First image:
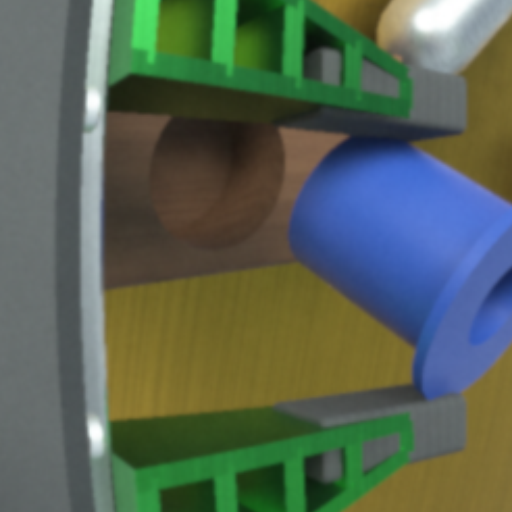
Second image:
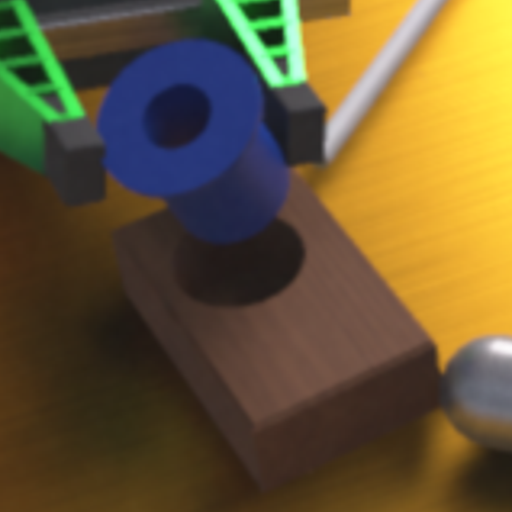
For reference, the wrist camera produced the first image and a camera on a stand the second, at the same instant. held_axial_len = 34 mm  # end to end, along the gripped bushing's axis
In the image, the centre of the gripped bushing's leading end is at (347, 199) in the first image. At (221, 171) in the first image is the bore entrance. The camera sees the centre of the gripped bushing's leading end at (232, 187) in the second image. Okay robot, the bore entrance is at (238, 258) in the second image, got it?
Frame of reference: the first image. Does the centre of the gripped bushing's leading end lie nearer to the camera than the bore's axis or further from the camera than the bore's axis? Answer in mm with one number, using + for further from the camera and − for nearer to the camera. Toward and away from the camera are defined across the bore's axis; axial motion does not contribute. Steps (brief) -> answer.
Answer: The first image: leading end at (347, 199), bore at (221, 171)
The second image: leading end at (232, 187), bore at (238, 258)
Let g be the gap along the axis, d the offset away from the first image's camera, and s the offset downward in the first image
s ≈ -1.0 mm
In the first image it looks 22.6 mm out along the axis: 0.55 g + 0.84 d = 22.6
In the second image it looks 16.0 mm out along the axis: 0.71 g - 0.7 d - 0.06 s = 16.0
Solving: g = 29.8 mm, d = 7.4 mm
Final answer: 7.4
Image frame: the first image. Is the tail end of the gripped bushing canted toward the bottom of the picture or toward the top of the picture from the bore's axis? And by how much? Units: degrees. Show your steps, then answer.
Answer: Leading end at (347, 199)
30 mm back along its center line: (482, 291)
If it were straight, that would be at (482, 234)
The difference has a component of 55.6 px toward the bottom of the picture
At about 6.52 px/mm, that's 55.6 / 6.52 = 8.5 mm
Its tail end leans asin(8.5 / 30) = 16° that way, so its leading end points toward the top of the picture
Final answer: 16 deg down
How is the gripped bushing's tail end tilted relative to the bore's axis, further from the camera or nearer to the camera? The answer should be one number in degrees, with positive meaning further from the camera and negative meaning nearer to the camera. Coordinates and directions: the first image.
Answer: 14
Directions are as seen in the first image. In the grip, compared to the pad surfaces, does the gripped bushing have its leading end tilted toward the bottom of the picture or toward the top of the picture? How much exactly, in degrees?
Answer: 31 deg up
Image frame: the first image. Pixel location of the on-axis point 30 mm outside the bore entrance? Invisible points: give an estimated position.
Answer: (315, 196)
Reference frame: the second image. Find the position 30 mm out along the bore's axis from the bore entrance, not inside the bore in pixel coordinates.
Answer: (221, 167)
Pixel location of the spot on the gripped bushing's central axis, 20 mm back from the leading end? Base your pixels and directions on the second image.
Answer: (199, 146)
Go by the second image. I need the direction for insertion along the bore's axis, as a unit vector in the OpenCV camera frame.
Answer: [0.08, 0.68, 0.73]
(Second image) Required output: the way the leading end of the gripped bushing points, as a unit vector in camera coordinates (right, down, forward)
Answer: [0.29, 0.40, 0.87]
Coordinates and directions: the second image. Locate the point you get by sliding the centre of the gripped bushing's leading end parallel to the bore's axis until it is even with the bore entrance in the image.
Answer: (248, 278)
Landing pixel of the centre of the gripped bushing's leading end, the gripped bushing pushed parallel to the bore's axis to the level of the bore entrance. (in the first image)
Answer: (251, 174)
